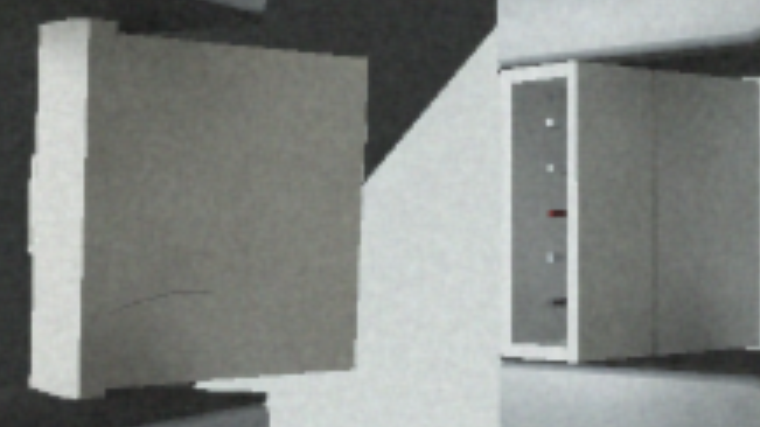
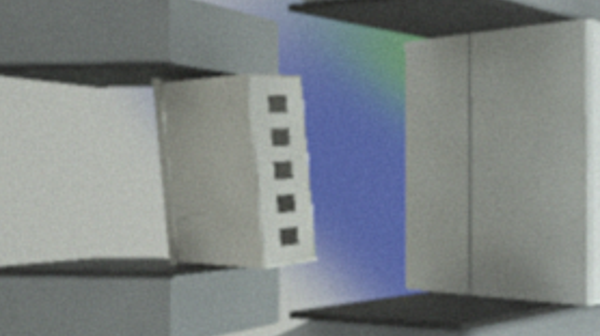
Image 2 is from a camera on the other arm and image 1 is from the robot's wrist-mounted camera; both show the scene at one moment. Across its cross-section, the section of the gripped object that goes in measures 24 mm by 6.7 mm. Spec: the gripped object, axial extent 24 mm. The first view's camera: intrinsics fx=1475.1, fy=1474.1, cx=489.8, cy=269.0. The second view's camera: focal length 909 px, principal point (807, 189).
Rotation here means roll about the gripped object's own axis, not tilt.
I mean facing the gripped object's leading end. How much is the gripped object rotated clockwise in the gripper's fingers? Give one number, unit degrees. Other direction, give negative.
-5

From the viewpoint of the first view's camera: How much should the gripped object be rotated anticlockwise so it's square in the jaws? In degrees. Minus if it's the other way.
5
